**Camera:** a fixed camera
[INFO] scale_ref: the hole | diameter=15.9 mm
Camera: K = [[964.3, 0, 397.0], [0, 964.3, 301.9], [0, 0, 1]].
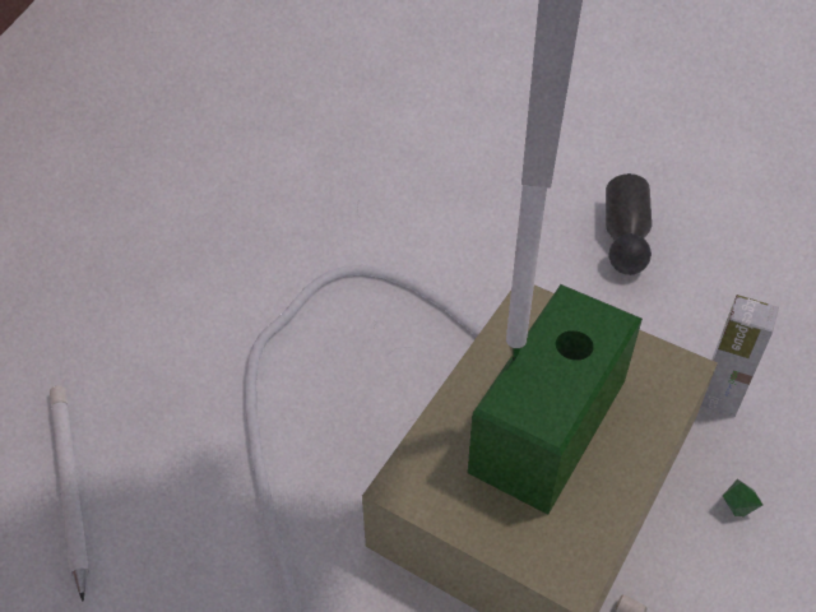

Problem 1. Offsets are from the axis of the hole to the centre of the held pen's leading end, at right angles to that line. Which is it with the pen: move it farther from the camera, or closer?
Move it farther from the camera, 13.4 mm.

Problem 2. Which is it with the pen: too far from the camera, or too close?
Too close to the camera, 13.4 mm.

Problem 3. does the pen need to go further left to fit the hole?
no

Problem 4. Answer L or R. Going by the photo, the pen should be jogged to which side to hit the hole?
R

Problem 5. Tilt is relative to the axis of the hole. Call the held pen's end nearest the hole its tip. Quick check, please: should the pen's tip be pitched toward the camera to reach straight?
Yes

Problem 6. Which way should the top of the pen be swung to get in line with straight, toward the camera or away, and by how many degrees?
Away from the camera, 3.3°

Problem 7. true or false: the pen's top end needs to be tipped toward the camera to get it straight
false
